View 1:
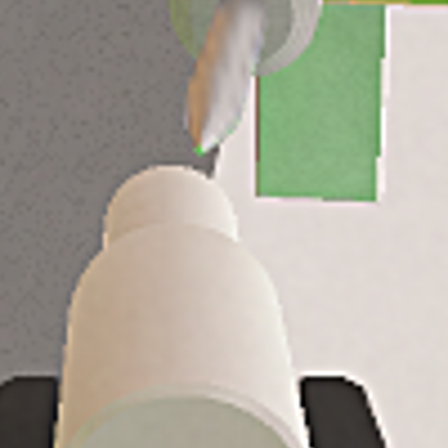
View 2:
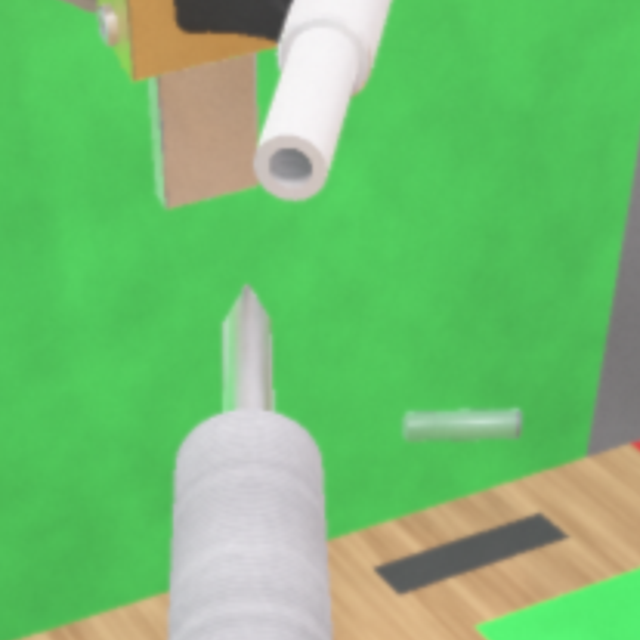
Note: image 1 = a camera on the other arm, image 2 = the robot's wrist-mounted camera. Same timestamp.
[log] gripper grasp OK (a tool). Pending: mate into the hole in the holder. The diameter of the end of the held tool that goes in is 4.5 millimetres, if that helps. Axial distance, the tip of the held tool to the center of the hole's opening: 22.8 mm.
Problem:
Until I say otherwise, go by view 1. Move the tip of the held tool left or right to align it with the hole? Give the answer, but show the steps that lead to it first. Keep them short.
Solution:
Tip at (200, 150), hole at (170, 229)
Gap along the axis ≈ 22.8 mm
Pushed straight in, it lands at (209, 227)
Its miss has a component of 39.7 px right
Scale that way ≈ 16.19 px/mm
Offset = 39.7 / 16.19 = 2.5 mm
=> left
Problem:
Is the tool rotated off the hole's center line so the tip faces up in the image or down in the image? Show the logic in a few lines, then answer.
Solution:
Tip at (200, 150)
20 mm back along its center line: (231, 47)
If it were straight, that would be at (193, 98)
The difference has a component of 52.5 px up in the image
At about 12.35 px/mm, that's 52.5 / 12.35 = 4.3 mm
Its rear end leans asin(4.3 / 20) = 12° that way, so its tip points down in the image
=> down
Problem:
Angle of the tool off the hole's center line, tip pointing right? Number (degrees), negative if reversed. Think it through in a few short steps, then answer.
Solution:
Tip at (200, 150)
20 mm back along its center line: (231, 47)
If it were straight, that would be at (193, 98)
The difference has a component of 37.1 px right
At about 12.42 px/mm, that's 37.1 / 12.42 = 3.0 mm
Its rear end leans asin(3.0 / 20) = 9° that way, so its tip points left
=> -9
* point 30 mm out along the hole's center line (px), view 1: (165, 131)
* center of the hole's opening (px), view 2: (290, 167)
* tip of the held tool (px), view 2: (247, 288)
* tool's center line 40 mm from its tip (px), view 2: (249, 554)
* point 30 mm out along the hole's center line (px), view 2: (231, 356)
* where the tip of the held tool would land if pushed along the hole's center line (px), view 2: (291, 148)
